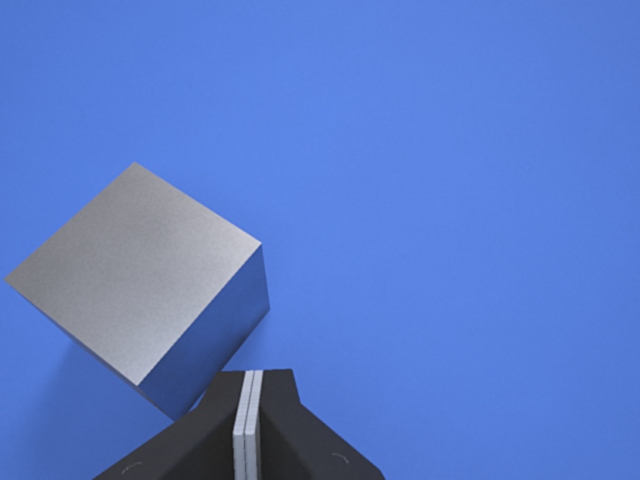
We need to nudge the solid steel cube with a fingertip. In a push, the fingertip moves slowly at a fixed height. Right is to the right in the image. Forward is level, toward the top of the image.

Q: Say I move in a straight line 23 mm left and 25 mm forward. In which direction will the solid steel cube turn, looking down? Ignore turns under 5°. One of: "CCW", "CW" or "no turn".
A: no turn
